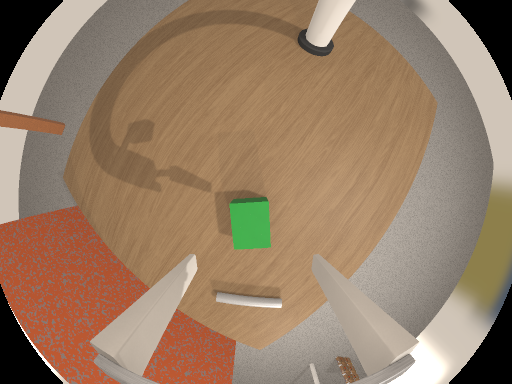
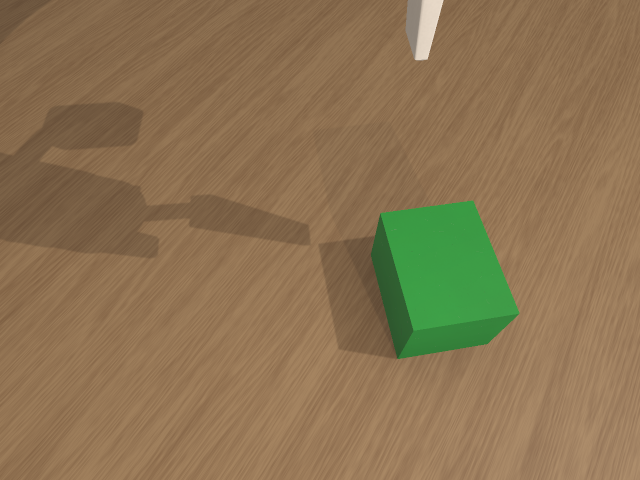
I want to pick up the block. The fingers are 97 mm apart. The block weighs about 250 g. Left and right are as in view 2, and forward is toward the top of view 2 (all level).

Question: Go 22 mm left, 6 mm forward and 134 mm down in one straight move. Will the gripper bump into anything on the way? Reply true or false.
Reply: false
